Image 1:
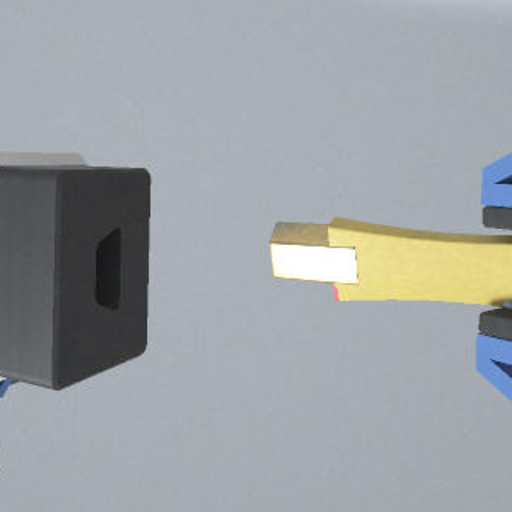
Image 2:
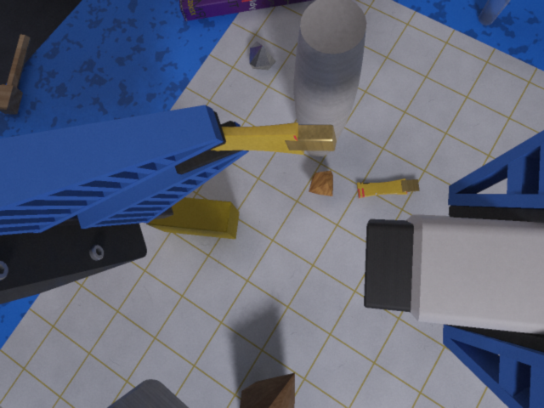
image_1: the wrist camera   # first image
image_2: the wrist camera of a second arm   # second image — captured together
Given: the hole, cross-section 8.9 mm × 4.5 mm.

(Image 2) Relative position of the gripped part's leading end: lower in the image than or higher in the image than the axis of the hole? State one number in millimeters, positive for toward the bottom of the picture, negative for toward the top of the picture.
-26.3
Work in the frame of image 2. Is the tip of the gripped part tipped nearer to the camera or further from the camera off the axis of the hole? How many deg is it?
Nearer, 1°
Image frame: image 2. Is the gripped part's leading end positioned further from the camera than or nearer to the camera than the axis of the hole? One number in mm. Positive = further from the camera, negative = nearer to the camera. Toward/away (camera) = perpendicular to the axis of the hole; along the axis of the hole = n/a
-0.2
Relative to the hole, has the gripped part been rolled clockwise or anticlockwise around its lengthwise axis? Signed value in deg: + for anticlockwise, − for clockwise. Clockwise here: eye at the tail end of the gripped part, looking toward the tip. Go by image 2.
+18
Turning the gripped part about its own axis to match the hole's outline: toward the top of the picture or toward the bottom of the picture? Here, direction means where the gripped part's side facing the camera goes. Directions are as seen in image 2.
Down
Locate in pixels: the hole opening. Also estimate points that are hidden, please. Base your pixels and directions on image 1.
[108, 271]
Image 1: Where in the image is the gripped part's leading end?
[275, 254]
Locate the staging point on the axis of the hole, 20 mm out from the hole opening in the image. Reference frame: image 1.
[291, 295]
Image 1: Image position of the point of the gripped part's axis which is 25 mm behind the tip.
[489, 270]
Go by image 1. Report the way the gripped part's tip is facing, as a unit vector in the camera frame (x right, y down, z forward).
[-0.86, -0.01, 0.51]
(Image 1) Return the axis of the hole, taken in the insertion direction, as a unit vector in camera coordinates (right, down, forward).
[-0.85, -0.03, 0.53]
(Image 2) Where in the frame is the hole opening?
[366, 258]
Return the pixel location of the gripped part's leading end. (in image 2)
[334, 139]
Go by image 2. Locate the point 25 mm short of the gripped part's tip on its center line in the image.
[231, 138]
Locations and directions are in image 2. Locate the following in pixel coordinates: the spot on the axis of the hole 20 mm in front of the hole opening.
[279, 252]
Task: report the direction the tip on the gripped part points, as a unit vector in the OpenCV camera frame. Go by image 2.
[0.96, 0.06, -0.28]
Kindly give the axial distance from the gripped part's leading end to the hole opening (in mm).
8.0 mm
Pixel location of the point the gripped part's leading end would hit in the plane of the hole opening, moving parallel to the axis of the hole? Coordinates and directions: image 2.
[370, 139]
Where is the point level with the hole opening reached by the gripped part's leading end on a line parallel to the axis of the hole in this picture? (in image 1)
[220, 248]
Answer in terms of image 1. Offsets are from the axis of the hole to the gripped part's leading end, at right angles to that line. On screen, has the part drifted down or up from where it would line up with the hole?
Up
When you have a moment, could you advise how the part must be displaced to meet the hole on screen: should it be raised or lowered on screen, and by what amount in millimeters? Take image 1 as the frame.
Lowered, 4.1 mm
